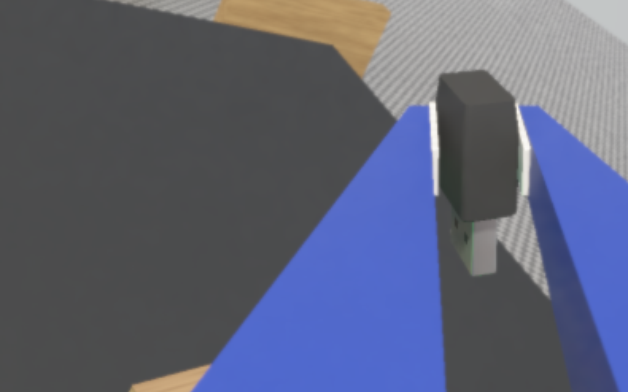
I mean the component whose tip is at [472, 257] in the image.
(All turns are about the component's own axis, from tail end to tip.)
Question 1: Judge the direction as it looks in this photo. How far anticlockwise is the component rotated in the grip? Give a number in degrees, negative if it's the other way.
16
